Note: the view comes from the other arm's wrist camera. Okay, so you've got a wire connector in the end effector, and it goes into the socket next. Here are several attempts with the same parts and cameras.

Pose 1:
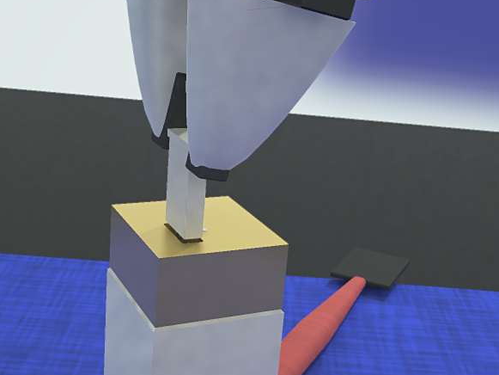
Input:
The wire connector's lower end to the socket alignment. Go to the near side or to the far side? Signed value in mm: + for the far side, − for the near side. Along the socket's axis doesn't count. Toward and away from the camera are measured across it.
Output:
0.0

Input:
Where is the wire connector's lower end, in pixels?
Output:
(183, 229)

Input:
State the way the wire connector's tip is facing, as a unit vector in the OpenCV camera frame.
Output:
[-0.10, 0.95, 0.30]

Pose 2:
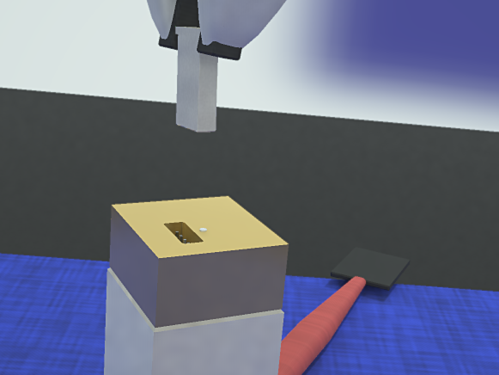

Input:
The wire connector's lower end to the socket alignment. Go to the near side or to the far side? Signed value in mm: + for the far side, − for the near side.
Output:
-4.3

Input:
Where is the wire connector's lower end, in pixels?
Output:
(195, 128)

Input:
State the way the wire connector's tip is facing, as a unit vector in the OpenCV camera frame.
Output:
[-0.05, 0.98, 0.20]

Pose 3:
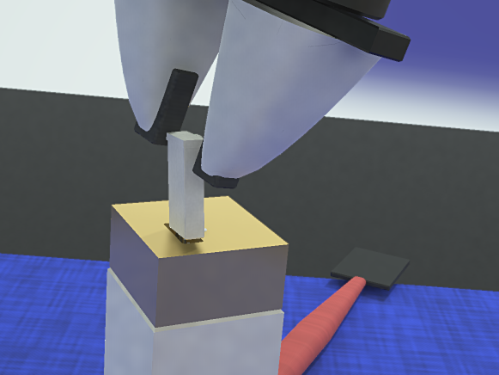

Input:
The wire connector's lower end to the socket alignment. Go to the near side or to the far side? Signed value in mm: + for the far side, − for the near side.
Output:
+3.0

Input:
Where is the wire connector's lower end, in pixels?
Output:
(186, 232)

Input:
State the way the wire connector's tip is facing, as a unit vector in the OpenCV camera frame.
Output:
[-0.01, 0.98, 0.20]

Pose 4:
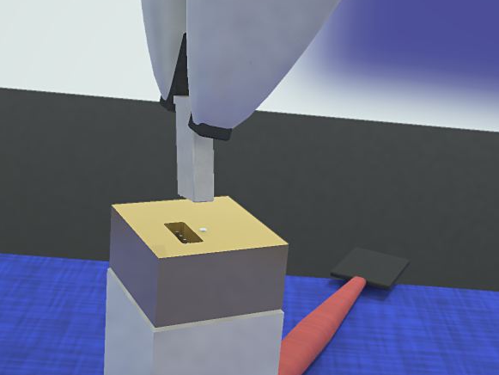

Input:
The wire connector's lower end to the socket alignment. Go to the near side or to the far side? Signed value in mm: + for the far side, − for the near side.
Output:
+6.3

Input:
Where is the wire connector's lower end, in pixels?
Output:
(195, 197)

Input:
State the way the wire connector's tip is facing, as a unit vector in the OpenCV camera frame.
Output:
[0.00, 0.99, 0.15]

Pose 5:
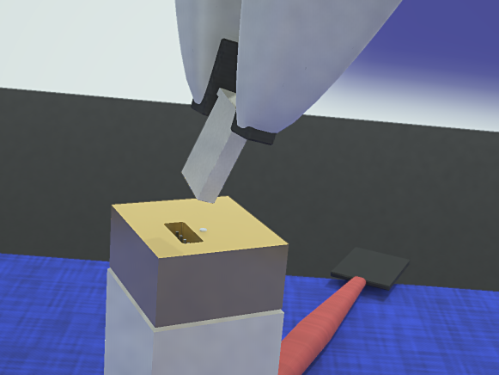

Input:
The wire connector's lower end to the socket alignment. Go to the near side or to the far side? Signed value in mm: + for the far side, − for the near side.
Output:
-1.3

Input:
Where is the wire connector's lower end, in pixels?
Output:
(197, 188)

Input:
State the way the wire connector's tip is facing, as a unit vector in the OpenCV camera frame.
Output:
[-0.46, 0.83, 0.32]

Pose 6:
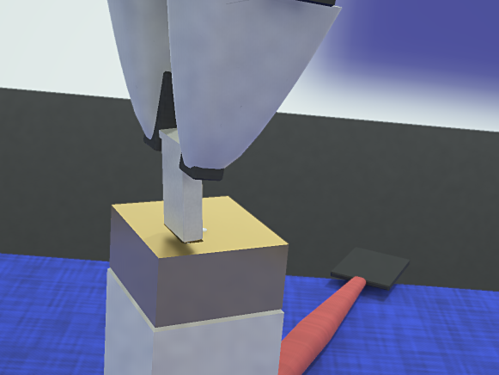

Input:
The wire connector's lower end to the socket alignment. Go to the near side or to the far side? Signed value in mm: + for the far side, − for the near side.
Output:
+5.2

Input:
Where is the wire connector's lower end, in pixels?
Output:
(183, 231)

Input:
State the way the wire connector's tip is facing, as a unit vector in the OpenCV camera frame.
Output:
[-0.03, 0.95, 0.32]

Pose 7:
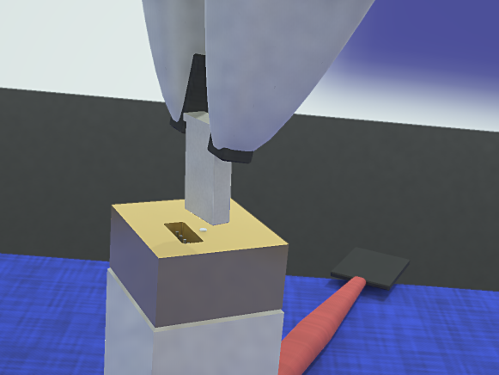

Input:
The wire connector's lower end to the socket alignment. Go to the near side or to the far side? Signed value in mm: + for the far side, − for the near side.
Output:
+5.9

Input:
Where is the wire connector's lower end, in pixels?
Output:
(206, 215)

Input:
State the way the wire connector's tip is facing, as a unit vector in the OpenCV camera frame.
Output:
[-0.06, 0.95, 0.31]

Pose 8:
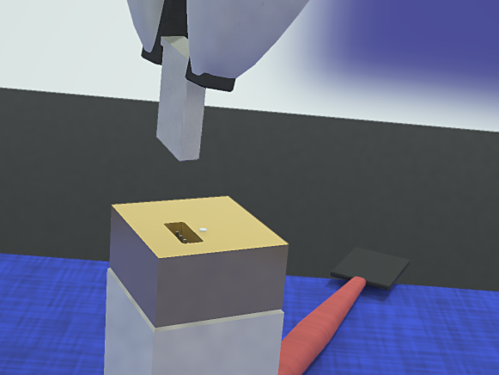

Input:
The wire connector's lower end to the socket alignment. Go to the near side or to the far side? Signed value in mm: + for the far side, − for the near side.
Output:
+11.3

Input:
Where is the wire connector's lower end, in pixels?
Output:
(177, 148)

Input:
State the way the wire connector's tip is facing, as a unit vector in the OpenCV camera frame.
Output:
[-0.15, 0.88, 0.45]
